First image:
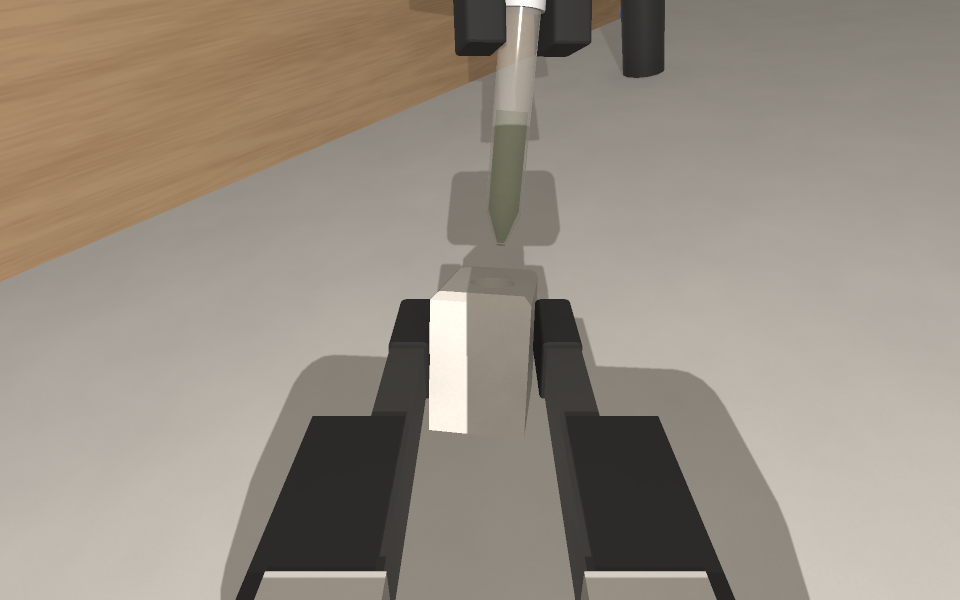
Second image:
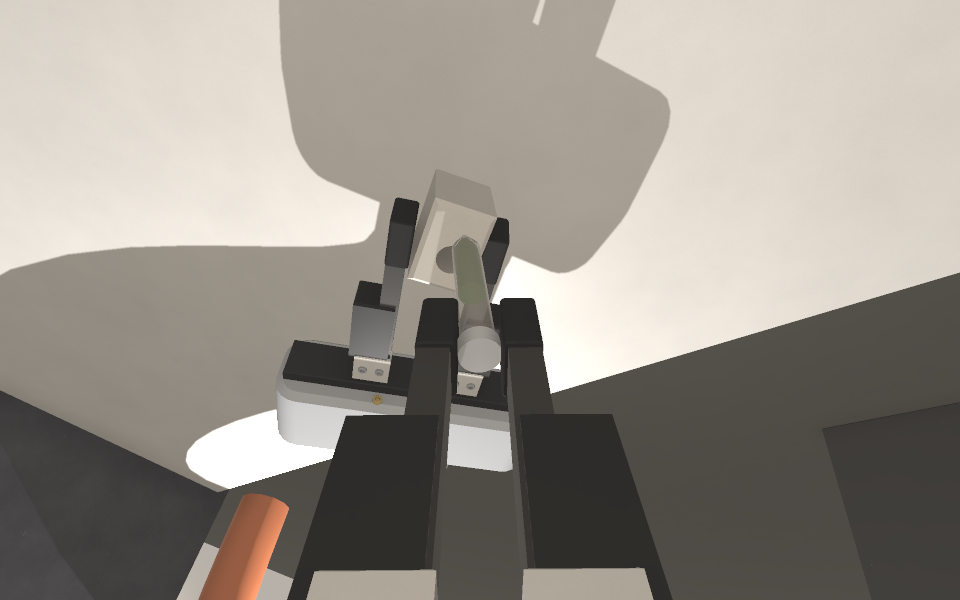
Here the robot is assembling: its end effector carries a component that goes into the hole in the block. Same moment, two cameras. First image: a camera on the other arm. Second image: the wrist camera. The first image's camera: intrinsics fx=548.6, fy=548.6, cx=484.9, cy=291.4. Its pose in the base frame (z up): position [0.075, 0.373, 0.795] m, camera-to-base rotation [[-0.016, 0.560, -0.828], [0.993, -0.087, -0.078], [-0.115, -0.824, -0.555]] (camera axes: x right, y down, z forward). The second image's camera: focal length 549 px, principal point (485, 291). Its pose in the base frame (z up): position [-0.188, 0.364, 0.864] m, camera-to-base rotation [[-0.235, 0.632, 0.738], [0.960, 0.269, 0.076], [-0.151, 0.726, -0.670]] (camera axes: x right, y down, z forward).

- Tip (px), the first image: (500, 244)
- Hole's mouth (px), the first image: (492, 282)
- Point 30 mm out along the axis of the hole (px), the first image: (497, 161)
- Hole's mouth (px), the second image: (451, 260)
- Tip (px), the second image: (464, 237)
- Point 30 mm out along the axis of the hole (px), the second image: (452, 301)
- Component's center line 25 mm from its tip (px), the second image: (469, 276)
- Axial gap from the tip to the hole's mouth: 0.8 cm
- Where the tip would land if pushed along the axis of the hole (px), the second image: (463, 229)
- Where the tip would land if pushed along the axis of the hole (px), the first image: (499, 272)
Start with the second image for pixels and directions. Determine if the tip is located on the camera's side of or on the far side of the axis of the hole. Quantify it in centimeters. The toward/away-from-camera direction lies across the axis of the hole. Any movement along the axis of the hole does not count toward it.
Camera's side, 1.2 cm
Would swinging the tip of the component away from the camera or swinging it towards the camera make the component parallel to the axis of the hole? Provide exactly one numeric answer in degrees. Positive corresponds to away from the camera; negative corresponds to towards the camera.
4.5
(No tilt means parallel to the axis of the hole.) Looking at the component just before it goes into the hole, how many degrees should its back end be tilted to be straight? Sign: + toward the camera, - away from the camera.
+4.5°
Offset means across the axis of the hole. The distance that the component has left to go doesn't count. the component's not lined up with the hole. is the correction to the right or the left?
to the left
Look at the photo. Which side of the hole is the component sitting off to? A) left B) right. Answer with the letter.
B
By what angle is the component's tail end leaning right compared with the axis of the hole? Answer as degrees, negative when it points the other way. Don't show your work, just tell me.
1.4
